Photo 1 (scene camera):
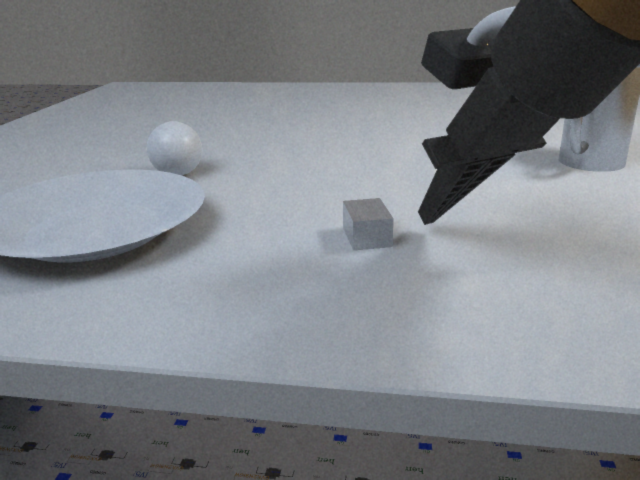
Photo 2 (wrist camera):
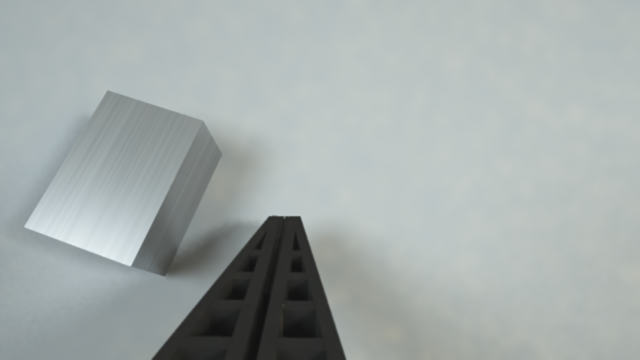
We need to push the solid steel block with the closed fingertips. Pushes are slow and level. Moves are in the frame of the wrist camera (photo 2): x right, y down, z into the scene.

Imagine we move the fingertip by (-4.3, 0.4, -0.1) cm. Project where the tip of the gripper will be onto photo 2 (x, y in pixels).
(134, 249)

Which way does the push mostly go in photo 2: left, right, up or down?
left

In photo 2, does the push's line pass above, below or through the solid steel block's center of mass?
Below it

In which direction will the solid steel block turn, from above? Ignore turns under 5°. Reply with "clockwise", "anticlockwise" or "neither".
clockwise

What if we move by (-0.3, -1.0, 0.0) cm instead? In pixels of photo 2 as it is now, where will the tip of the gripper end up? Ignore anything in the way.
(274, 199)
